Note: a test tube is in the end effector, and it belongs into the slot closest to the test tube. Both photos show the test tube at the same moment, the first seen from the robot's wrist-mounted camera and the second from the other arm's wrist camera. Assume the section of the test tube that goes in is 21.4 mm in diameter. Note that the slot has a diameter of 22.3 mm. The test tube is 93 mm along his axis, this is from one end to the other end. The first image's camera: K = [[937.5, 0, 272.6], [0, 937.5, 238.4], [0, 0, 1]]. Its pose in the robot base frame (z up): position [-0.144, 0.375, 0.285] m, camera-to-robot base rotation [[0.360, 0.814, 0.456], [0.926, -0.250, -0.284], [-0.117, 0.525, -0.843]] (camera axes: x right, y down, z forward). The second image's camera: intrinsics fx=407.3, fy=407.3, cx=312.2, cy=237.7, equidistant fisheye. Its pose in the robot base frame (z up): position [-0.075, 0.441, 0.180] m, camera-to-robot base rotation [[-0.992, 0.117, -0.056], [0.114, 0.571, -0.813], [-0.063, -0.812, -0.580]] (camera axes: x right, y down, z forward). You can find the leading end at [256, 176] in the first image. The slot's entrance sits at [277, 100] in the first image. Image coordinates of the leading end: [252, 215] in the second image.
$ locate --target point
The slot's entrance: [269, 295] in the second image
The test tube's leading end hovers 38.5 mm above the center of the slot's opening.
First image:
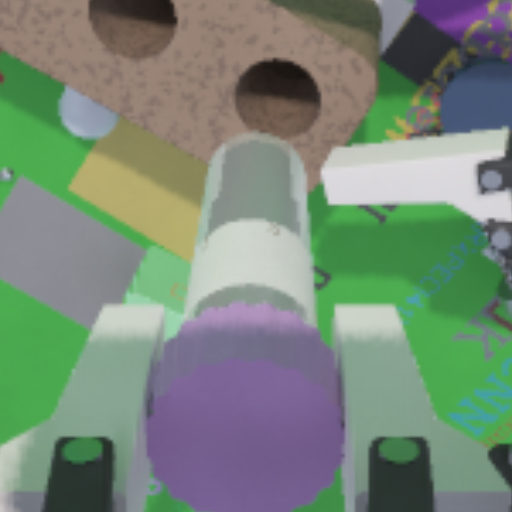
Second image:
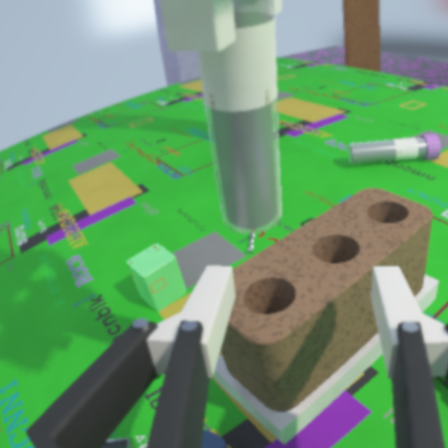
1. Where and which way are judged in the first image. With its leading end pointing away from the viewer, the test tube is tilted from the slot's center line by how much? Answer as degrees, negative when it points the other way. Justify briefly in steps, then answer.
If it were straight, the test tube would be seen about 29° from end-on
It's seen about 22° from end-on
Its tail end leans 29 - 22 = 7° toward the viewer, so its leading end points away from the viewer
=> 7

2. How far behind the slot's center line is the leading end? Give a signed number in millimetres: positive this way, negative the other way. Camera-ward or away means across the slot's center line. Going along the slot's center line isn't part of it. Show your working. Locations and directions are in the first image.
The first image: leading end at [256, 176], slot at [277, 100]
The second image: leading end at [252, 215], slot at [269, 295]
Let g be the gap along the axis, d the offset away from the first image's camera, and s the offset to the right in the first image
s ≈ 0.1 mm
In the first image it looks 17.2 mm out along the axis: 0.41 g + 0.91 d = 17.2
In the second image it looks 29.0 mm out along the axis: 0.74 g + 0.44 d - 0.51 s = 29.0
Solving: g = 38.3 mm, d = 1.7 mm
=> 1.7

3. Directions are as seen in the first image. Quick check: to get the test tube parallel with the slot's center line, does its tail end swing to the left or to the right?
left
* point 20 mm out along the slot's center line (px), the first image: [267, 134]
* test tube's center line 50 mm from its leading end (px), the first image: [251, 284]
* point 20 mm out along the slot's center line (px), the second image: [262, 257]
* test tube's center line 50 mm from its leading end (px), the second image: [239, 84]
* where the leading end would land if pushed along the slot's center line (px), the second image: [266, 294]
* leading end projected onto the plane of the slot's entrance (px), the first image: [276, 105]

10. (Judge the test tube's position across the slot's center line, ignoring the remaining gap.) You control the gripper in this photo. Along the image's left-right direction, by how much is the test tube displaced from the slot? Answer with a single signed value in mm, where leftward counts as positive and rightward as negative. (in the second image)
+1.2 mm

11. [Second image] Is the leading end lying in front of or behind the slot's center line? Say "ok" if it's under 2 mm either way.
ok
